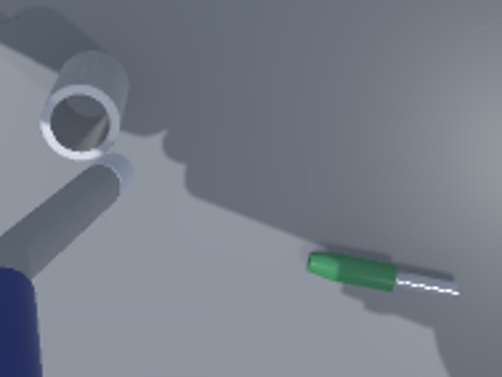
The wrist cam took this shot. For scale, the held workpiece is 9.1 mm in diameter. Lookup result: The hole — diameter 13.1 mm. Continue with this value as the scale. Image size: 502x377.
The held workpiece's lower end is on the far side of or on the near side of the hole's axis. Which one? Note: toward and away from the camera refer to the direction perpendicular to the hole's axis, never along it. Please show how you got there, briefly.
Leading end at (115, 172), hole at (80, 123)
Gap along the axis ≈ 2.5 mm
Pushed straight in, it lands at (116, 168)
Its miss has a component of 34.2 px to the far side
Scale that way ≈ 4.35 px/mm
Offset = 34.2 / 4.35 = 7.9 mm
=> far side

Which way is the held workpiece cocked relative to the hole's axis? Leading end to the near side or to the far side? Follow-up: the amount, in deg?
2° to the far side

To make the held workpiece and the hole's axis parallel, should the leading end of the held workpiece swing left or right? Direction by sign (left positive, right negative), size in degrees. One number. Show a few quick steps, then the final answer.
Leading end at (115, 172)
50 mm back along its center line: (39, 237)
If it were straight, that would be at (95, 263)
The difference has a component of 60.9 px left
At about 5.62 px/mm, that's 60.9 / 5.62 = 10.8 mm
Its rear end leans asin(10.8 / 50) = 12° that way, so its leading end points right
=> +12
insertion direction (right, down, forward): [0.18, -0.37, 0.91]
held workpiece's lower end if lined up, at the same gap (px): (78, 126)
